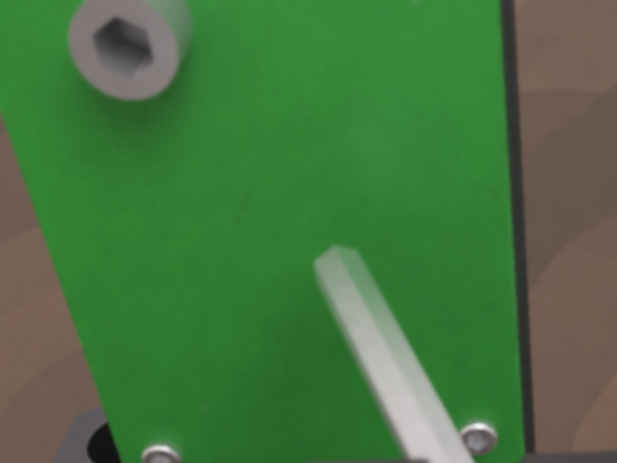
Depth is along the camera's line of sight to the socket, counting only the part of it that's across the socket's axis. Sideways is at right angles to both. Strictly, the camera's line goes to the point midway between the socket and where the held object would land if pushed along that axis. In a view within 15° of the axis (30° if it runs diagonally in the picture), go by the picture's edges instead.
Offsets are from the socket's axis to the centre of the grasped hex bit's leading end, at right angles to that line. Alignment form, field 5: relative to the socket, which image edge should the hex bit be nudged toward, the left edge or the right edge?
Left edge

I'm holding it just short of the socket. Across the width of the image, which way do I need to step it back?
To the left.

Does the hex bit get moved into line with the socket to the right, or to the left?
left

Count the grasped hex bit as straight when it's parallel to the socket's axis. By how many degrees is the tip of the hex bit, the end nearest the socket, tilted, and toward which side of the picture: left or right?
22° to the left

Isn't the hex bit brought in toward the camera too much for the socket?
No

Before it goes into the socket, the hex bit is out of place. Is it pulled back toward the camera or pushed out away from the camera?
Pushed out

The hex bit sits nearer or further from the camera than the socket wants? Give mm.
Further, 12.1 mm.
